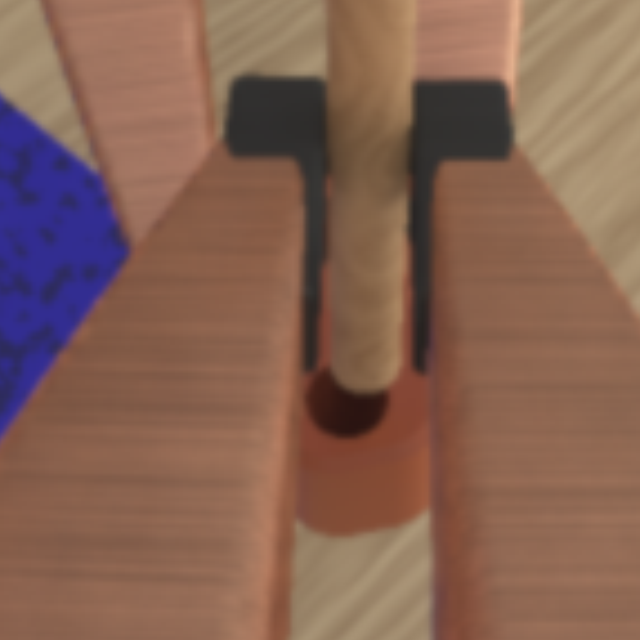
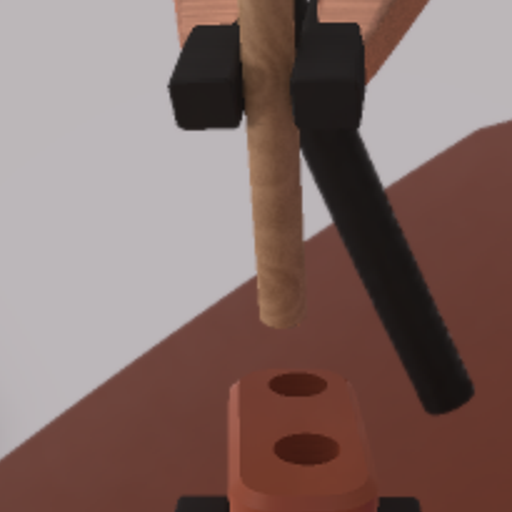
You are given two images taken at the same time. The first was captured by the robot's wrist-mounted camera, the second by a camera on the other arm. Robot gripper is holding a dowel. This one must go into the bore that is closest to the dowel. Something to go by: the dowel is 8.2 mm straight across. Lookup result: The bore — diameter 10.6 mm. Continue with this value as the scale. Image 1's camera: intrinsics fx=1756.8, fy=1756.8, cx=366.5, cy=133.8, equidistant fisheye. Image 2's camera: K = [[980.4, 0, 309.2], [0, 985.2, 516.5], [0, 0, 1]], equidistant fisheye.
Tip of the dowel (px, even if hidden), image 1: [365, 366]
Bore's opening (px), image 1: [347, 399]
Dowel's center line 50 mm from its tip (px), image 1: [369, 100]
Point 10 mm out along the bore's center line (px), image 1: [344, 370]
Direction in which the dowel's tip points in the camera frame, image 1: [-0.01, 0.62, 0.78]
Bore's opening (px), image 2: [297, 384]
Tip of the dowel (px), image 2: [283, 320]
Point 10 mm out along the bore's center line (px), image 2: [298, 332]
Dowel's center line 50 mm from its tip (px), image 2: [267, 35]
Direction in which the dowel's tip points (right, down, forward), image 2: [0.04, 0.75, 0.66]
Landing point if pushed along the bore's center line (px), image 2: [283, 383]
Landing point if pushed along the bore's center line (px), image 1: [367, 401]
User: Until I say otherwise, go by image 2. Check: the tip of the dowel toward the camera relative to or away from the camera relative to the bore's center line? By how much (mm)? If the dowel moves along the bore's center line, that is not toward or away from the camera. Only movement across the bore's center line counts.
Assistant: Away, 0.6 mm
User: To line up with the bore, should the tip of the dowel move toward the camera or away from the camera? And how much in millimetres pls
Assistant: Toward, 0.6 mm
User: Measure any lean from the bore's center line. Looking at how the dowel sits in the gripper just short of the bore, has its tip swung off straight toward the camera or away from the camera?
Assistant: Its tip has swung 9.2° away from the camera.
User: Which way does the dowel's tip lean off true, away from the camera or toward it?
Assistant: Away
